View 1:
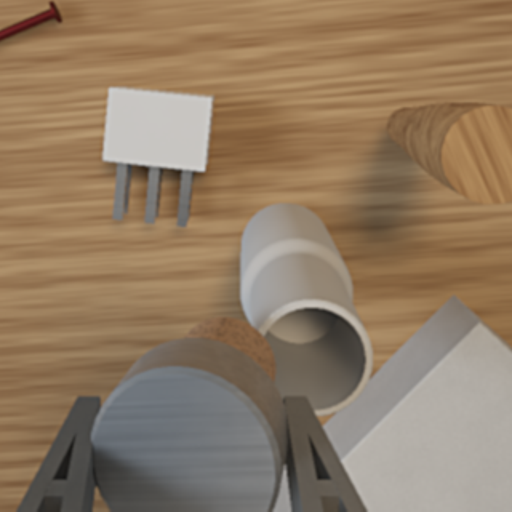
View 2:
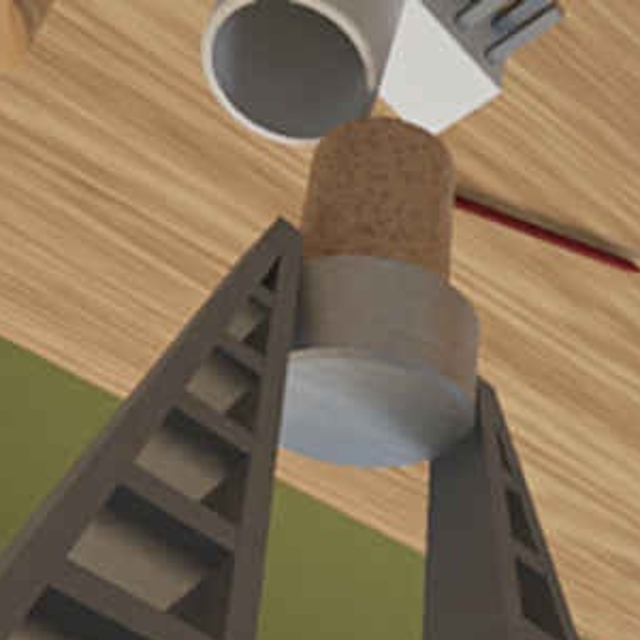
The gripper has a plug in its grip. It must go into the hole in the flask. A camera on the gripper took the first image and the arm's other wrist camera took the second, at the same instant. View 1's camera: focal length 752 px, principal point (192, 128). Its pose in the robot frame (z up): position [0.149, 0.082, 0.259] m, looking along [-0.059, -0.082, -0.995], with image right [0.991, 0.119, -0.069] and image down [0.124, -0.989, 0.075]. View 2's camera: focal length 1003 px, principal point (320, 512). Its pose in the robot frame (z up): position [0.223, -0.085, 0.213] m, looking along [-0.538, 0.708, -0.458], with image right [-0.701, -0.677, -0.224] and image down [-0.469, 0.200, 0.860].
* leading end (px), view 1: (225, 365)
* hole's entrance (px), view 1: (312, 359)
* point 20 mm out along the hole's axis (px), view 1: (320, 394)
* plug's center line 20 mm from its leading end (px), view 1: (209, 401)
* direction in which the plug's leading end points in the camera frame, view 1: [0.21, -0.07, 0.98]
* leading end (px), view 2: (382, 170)
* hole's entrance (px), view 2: (288, 74)
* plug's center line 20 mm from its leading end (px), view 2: (371, 270)
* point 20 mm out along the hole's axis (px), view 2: (256, 163)
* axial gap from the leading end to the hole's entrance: 4.5 mm
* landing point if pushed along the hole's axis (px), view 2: (387, 151)
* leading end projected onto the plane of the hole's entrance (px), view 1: (226, 358)
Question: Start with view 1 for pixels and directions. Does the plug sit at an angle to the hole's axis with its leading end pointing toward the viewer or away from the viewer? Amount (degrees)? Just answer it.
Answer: 1 degree away
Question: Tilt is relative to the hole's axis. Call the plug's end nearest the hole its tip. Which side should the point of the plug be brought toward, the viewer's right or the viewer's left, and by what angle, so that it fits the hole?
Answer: The viewer's left, 8°
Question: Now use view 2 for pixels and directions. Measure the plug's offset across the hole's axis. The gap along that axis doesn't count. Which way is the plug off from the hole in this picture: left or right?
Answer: right
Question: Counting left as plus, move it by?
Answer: 18.9 mm
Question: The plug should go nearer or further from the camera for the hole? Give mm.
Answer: Nearer, 7.9 mm.
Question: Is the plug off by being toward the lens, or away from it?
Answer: Away from the lens, 7.9 mm.
